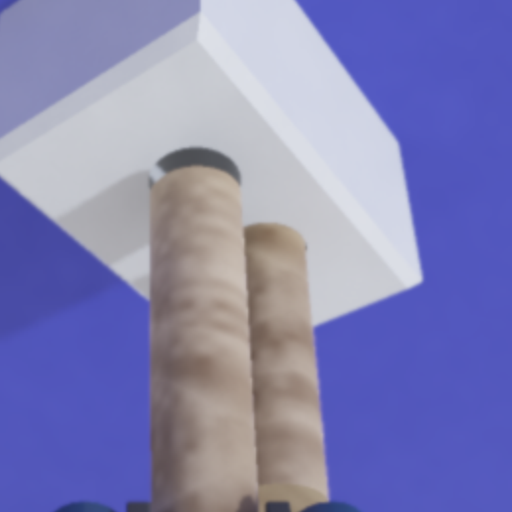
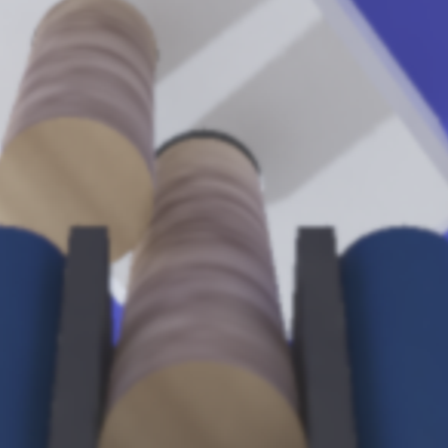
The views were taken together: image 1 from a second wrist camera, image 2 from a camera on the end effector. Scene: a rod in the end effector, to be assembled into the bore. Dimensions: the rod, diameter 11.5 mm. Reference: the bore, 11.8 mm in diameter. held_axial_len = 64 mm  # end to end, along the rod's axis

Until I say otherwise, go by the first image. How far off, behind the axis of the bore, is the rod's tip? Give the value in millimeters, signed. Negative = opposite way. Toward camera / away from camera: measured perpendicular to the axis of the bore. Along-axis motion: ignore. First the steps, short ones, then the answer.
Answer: The first image: tip at [195, 196], bore at [194, 181]
The second image: tip at [202, 198], bore at [202, 188]
Let g be the gap along the axis, d the offset away from the first image's camera, and s the offset to the right in the first image
s ≈ 0.0 mm
In the first image it looks 1.8 mm out along the axis: 0.7 g + 0.71 d = 1.8
In the second image it looks 1.0 mm out along the axis: 0.33 g - 0.94 d - 0.02 s = 1.0
Solving: g = 2.7 mm, d = -0.1 mm
Answer: -0.1
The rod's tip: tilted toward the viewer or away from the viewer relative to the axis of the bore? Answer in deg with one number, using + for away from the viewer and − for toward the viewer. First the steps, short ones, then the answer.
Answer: Tip at [195, 196]
30 mm back along its center line: [201, 412]
If it were straight, that would be at [196, 396]
The difference has a component of 17.6 px away from the viewer
At about 4.92 px/mm, that's 17.6 / 4.92 = 3.6 mm
Its rear end leans asin(3.6 / 30) = 7° that way, so its tip points toward the viewer
Answer: -7
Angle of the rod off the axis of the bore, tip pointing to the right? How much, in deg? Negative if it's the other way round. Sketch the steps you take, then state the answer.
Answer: Tip at [195, 196]
30 mm back along its center line: [201, 412]
If it were straight, that would be at [196, 396]
The difference has a component of 5.2 px to the right
At about 9.12 px/mm, that's 5.2 / 9.12 = 0.6 mm
Its rear end leans asin(0.6 / 30) = 1° that way, so its tip points to the left
Answer: -1
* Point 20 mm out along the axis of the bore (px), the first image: [195, 305]
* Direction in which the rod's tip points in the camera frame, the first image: [0.00, -0.89, 0.46]
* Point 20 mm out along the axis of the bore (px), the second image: [207, 266]
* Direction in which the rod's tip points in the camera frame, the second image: [0.00, -0.30, 0.95]
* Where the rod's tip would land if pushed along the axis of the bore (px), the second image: [201, 189]
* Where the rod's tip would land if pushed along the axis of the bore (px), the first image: [195, 181]
